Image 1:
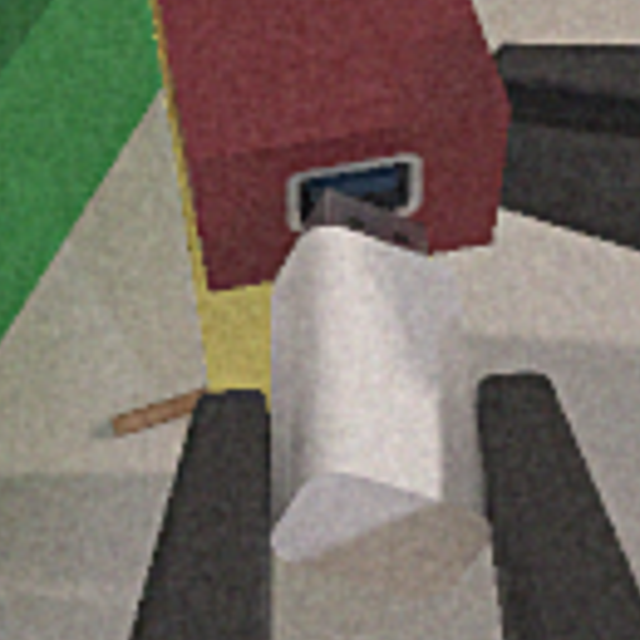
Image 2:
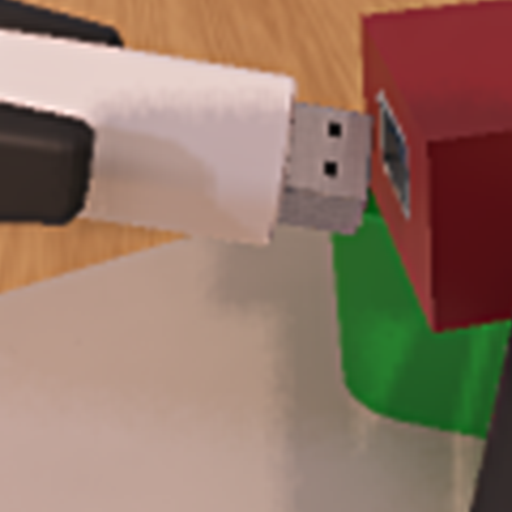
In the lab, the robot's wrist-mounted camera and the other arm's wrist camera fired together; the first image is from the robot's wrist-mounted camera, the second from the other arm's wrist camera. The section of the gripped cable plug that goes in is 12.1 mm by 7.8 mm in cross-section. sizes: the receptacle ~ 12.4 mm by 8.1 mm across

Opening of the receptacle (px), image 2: (394, 153)

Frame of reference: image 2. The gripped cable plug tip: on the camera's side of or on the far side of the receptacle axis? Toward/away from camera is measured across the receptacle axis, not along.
Far side
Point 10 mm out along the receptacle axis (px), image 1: (373, 266)
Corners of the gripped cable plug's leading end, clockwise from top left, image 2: (375, 112), (369, 201), (355, 238), (361, 151)
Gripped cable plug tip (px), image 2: (365, 175)
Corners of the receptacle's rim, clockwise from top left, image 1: (297, 179), (411, 160), (409, 207), (299, 226)

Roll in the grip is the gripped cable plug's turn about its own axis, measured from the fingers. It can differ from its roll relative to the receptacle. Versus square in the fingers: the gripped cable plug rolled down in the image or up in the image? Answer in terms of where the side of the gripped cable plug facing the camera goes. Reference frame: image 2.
Down
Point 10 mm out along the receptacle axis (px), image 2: (306, 165)
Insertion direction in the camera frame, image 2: [0.96, -0.16, 0.22]

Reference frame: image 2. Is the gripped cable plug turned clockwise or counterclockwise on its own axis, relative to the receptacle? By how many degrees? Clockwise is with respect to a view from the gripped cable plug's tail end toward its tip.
Clockwise, 27.4°
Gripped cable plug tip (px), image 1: (361, 231)
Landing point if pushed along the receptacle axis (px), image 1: (354, 207)
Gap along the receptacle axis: 3.4 mm
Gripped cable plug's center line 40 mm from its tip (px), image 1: (378, 502)
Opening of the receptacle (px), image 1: (354, 194)
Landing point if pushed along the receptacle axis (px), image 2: (394, 170)
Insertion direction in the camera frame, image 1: [-0.15, -0.81, 0.56]

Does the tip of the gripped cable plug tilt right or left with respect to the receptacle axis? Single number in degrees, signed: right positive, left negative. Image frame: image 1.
6.8
